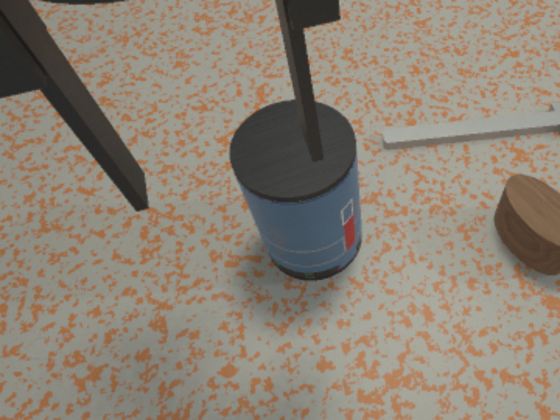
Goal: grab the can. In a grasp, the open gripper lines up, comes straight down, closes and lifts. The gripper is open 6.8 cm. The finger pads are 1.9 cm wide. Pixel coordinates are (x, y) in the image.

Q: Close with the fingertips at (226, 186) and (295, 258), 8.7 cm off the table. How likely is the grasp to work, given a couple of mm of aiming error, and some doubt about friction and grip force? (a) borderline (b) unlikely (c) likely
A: b
